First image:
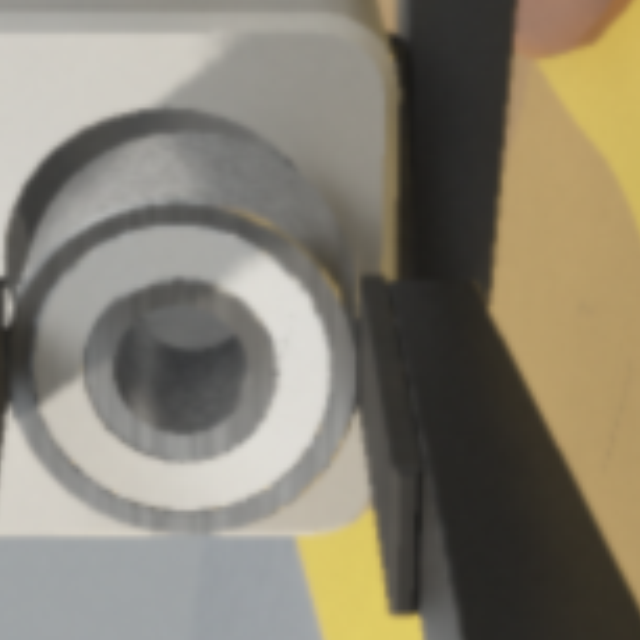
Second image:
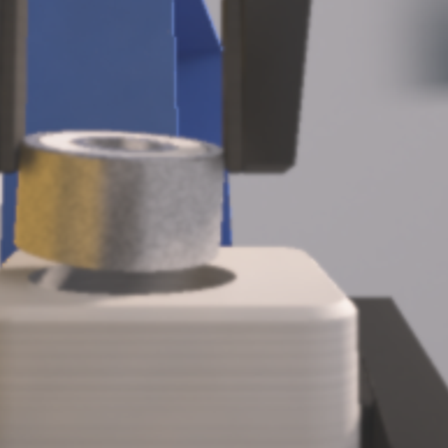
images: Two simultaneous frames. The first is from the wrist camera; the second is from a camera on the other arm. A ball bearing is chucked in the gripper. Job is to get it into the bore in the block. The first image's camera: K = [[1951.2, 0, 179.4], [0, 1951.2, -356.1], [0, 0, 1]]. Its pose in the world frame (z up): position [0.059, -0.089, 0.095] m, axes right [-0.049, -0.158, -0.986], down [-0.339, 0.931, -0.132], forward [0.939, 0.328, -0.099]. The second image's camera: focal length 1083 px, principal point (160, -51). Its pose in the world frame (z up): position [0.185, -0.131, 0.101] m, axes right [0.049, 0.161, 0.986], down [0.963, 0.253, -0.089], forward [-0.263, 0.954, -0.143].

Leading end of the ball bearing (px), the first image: (190, 290)
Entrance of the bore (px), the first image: (166, 259)
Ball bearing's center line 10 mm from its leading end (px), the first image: (182, 352)
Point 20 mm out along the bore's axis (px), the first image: (164, 407)
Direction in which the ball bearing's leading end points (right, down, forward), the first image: [0.06, -0.13, 0.99]
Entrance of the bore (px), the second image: (132, 275)
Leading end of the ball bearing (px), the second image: (117, 244)
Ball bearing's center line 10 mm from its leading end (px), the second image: (122, 164)
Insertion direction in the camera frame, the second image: [0.00, 0.99, -0.13]
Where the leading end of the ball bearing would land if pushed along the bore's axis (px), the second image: (117, 274)
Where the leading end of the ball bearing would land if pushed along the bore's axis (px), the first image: (190, 265)

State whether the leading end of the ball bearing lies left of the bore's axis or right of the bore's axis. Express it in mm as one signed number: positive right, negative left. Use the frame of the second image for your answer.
-2

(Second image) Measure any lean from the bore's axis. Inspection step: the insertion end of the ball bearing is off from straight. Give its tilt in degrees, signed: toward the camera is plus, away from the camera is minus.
-5°

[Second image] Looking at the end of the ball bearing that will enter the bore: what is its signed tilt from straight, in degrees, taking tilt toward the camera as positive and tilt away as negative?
-5°

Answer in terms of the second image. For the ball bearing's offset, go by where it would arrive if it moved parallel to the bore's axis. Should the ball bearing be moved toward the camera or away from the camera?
toward the camera

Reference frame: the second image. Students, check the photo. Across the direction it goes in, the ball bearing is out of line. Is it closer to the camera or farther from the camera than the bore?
Farther

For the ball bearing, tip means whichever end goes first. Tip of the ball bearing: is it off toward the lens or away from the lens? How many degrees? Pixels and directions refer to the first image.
Away from the lens, 5°

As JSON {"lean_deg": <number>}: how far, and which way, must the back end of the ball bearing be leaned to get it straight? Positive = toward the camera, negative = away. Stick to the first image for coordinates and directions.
{"lean_deg": -5}
